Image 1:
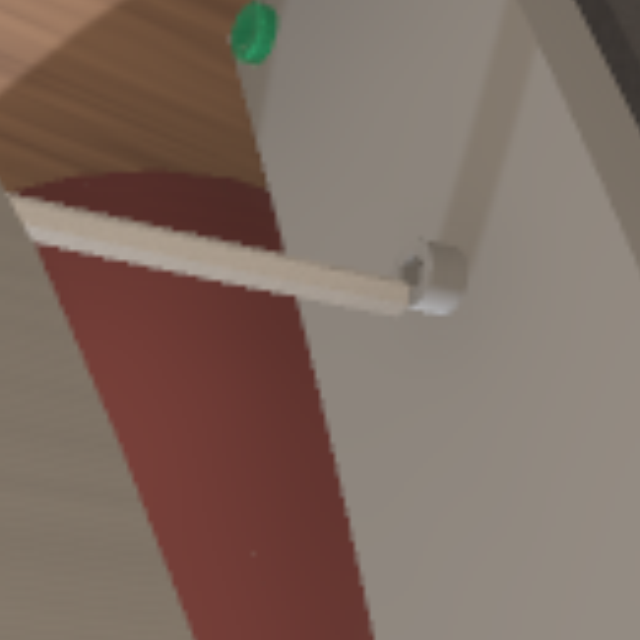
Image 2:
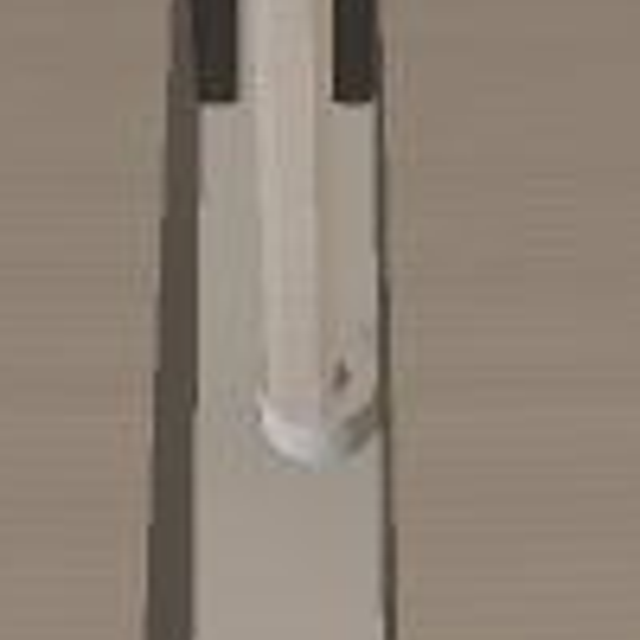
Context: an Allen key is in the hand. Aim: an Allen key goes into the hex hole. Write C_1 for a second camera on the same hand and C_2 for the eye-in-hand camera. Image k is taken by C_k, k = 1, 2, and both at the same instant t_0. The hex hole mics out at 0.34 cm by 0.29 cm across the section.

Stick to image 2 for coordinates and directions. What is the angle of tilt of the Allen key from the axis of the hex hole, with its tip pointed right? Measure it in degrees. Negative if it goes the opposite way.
-1
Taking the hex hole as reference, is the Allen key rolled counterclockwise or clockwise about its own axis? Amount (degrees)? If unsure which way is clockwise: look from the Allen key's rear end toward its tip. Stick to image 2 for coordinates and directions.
Can't tell exactly from this view: probably between 12° clockwise and 16° counterclockwise. A closer look or another angle would help.
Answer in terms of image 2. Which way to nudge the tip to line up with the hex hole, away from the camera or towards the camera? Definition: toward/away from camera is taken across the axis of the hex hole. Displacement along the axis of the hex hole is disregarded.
away
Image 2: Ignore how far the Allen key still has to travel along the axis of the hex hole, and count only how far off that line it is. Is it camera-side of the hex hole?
Yes.
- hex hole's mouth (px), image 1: [411, 273]
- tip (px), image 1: [401, 298]
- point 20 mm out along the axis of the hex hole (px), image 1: [203, 229]
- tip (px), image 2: [302, 403]
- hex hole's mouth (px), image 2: [317, 375]
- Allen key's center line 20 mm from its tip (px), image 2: [296, 173]
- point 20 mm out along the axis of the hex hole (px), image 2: [307, 143]
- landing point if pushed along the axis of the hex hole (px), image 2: [303, 415]
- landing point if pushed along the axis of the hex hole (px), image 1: [413, 300]
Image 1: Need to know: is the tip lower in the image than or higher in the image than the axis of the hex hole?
lower
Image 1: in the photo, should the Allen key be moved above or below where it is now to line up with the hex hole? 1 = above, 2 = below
1
